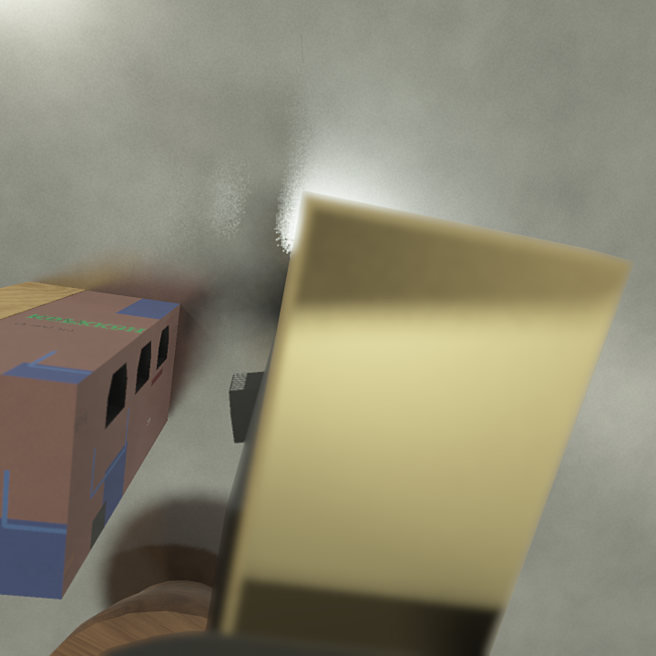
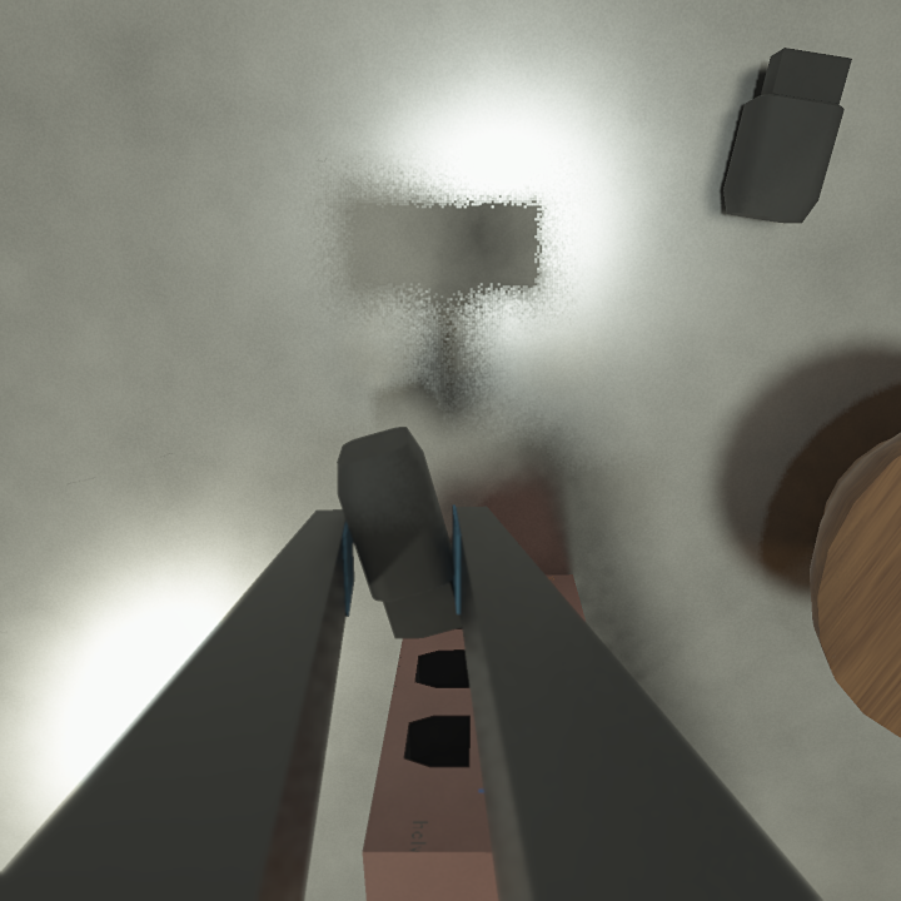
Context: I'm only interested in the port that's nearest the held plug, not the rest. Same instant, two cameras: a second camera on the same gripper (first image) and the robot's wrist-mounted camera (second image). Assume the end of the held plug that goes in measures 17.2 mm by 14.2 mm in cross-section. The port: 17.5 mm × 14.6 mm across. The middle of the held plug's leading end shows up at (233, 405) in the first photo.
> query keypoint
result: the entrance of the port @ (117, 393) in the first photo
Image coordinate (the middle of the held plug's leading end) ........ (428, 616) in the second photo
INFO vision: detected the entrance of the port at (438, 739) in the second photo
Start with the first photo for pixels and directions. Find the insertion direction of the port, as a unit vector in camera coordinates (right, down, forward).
[-0.98, -0.14, -0.11]

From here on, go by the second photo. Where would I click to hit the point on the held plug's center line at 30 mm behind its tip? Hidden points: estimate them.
(387, 487)

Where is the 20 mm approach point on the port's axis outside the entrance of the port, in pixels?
(434, 662)

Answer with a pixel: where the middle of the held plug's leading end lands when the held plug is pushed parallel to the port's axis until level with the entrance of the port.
(434, 742)

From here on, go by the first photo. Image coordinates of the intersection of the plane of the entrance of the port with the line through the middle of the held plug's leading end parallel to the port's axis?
(116, 391)

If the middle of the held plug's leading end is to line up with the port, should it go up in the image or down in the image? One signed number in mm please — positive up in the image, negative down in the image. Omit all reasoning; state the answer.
-0.5

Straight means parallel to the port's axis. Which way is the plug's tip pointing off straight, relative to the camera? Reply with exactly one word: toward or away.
away

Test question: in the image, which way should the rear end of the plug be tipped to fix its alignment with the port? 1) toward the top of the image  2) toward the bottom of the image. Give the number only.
2

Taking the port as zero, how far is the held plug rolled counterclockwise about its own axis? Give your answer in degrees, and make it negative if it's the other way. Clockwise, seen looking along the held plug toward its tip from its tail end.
+5.5
